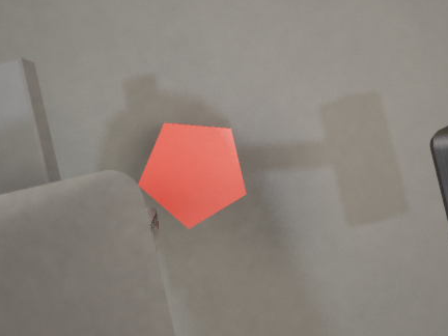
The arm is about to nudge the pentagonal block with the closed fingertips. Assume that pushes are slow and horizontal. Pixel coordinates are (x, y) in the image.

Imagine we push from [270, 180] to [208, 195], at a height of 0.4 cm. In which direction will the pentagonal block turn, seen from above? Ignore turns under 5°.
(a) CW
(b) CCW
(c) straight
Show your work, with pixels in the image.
In the image, it goes mostly left.
The center of mass is at [195, 166]. Projected to the push's height, it's at [196, 162].
The push's line passes below the center of mass.
Pushing left, below the center of mass, turns it clockwise.
Answer: a
